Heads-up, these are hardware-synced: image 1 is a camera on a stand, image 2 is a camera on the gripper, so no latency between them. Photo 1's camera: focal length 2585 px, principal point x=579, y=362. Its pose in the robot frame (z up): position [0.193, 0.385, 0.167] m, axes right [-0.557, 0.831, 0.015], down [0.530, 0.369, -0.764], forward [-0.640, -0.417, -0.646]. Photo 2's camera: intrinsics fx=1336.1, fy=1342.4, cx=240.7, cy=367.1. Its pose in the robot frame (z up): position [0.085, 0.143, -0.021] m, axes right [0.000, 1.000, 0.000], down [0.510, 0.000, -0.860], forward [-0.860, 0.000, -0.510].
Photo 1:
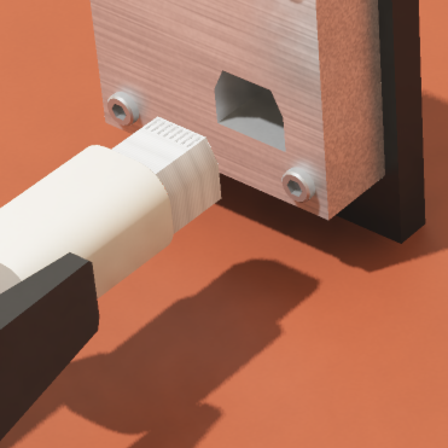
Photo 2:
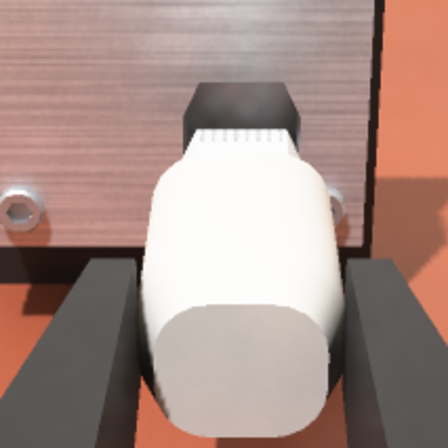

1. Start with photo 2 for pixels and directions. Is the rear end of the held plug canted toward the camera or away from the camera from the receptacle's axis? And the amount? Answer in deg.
0 degrees
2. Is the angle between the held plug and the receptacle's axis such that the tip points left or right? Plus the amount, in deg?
0 degrees
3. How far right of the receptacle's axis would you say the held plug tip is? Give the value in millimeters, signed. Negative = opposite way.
0.0
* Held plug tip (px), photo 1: x=185, y=154
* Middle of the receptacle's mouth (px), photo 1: x=248, y=109
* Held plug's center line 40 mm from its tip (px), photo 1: x=14, y=279
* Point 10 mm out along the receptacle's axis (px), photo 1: x=210, y=137
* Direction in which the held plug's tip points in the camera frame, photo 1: [0.56, -0.53, 0.64]
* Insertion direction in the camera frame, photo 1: [0.56, -0.53, 0.64]
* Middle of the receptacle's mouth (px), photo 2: x=241, y=126
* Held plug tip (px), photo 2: x=241, y=175
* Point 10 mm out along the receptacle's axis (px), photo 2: x=241, y=156
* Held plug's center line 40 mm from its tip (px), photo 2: x=241, y=349
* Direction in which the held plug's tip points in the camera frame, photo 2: [0.00, -0.51, 0.86]
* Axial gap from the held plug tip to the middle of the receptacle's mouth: 16.2 mm
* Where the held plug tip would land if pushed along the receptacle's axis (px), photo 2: x=241, y=125
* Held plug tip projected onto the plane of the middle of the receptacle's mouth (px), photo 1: x=248, y=108
